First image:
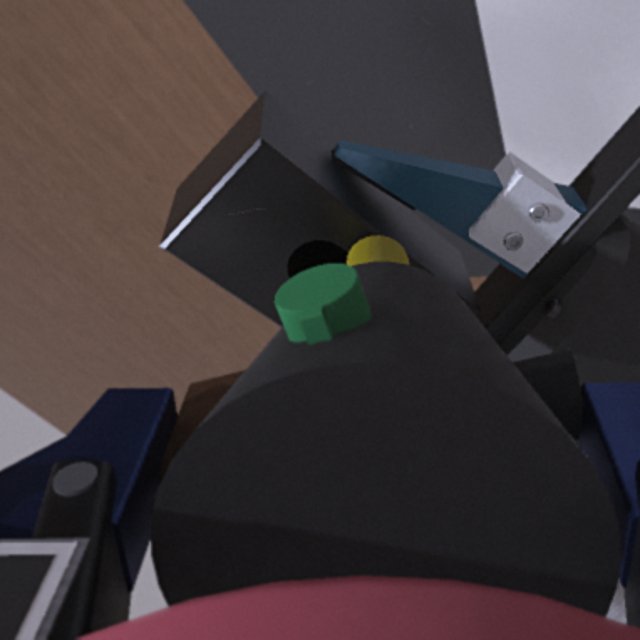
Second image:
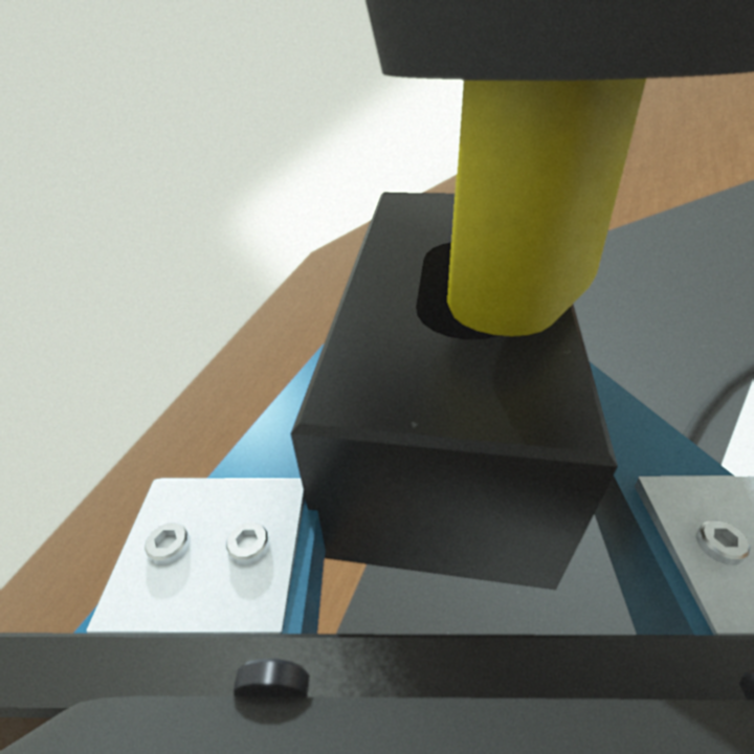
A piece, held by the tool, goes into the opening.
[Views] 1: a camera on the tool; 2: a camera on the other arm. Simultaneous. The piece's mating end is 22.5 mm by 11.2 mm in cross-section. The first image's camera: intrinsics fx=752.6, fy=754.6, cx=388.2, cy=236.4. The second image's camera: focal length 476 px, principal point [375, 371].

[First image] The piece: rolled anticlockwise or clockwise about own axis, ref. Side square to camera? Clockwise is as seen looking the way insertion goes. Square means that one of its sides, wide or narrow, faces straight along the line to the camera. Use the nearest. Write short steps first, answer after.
Across its tip, its midline runs from [358, 292] to [413, 279]
Square to the camera, that would run from [357, 286] to [414, 285]
So it's rolled about 16° anticlockwise
=> Anticlockwise
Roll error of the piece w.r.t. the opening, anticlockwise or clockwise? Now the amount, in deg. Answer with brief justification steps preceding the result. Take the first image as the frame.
Across its tip, its midline runs from [358, 292] to [413, 279]
Matched to the opening, that would run from [366, 303] to [405, 268]
So it's rolled about 30° clockwise
=> 30° clockwise
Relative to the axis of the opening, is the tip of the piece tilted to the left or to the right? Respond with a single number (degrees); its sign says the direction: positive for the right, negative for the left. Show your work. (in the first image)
Tip at [386, 286]
50 mm back along its center line: [387, 480]
If it were straight, that would be at [425, 501]
The difference has a component of 35.3 px to the left
At about 7.74 px/mm, that's 35.3 / 7.74 = 4.6 mm
Its back end leans asin(4.6 / 50) = 5° that way, so its tip points to the right
=> 5
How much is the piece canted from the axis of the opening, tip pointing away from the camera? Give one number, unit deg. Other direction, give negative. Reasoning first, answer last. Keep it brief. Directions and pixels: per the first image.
Tip at [386, 286]
50 mm back along its center line: [387, 480]
If it were straight, that would be at [425, 501]
The difference has a component of 24.0 px nearer to the camera
At about 5.31 px/mm, that's 24.0 / 5.31 = 4.5 mm
Its back end leans asin(4.5 / 50) = 5° that way, so its tip points further from the camera
=> 5
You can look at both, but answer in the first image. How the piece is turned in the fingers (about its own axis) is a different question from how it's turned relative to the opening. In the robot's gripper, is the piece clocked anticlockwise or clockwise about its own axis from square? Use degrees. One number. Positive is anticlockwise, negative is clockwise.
15
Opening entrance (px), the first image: [341, 284]
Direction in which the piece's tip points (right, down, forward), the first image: [-0.01, -0.44, 0.90]
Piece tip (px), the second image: [524, 292]
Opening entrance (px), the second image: [467, 283]
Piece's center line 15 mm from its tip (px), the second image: [548, 148]
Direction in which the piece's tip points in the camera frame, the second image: [0.02, 0.83, 0.56]
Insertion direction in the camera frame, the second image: [0.03, 0.75, 0.67]
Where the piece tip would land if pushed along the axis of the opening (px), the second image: [520, 311]
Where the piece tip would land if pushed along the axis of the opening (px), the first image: [384, 278]
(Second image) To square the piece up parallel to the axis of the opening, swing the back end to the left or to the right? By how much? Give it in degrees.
1° right
